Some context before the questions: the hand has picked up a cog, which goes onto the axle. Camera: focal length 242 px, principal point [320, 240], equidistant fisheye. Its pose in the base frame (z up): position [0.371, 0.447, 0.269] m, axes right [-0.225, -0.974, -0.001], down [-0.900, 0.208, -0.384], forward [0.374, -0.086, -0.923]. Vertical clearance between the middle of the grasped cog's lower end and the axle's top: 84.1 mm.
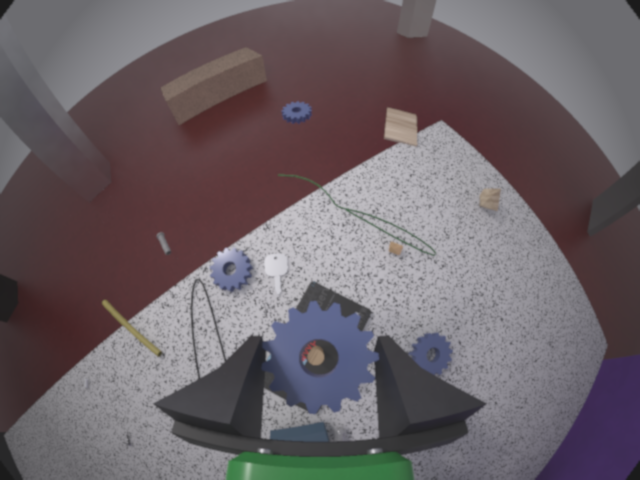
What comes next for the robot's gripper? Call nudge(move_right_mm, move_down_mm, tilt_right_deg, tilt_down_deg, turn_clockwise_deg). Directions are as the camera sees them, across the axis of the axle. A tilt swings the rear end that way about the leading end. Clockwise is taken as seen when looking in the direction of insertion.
nudge(-3.7, 7.6, 3, 3, 0)
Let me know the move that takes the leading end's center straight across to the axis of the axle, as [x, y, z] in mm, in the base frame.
[-6.6, 5.3, 0.0]
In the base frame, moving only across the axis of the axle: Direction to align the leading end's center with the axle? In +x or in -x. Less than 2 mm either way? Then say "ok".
-x
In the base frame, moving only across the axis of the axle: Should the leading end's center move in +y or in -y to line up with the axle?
+y
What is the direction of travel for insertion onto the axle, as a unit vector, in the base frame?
[0.00, 0.00, -1.00]
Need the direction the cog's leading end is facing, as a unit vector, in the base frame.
[-0.07, -0.04, -1.00]
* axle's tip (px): [315, 357]
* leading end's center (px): [320, 357]
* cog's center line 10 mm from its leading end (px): [319, 358]
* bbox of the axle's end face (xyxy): [307, 349, 323, 365]
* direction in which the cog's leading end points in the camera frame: [0.06, 0.44, 0.90]
